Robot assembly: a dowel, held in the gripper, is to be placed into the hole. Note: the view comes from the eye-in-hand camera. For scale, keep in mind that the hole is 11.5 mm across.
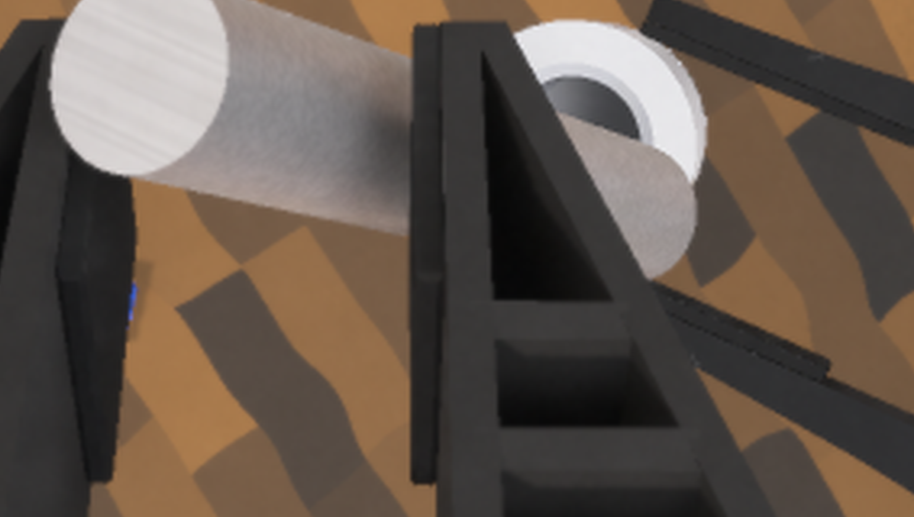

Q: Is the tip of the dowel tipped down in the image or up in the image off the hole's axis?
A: down
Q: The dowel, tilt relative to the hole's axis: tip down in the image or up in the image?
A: down
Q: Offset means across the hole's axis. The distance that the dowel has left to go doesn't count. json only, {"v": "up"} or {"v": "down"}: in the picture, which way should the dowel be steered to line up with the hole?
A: {"v": "up"}
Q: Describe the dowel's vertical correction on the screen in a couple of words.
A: Move it up
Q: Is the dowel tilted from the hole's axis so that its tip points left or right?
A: right
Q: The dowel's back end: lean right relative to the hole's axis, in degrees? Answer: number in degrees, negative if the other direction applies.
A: -17
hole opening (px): [571, 144]
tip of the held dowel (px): [630, 212]
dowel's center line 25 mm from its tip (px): [479, 168]
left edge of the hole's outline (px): [503, 144]
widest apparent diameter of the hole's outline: 138 px
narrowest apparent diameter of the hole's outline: 135 px
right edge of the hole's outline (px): [640, 145]
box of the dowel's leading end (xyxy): [566, 143, 696, 282]
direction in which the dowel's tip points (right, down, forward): [0.45, 0.25, 0.86]
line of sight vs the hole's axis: 6°
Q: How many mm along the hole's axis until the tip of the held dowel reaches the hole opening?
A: Can't tell exactly when looking along the axis: probably 28 to 49 mm. A side view would help.
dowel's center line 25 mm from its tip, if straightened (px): [603, 245]
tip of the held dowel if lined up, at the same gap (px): [525, 170]
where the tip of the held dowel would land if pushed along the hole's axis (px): [657, 178]
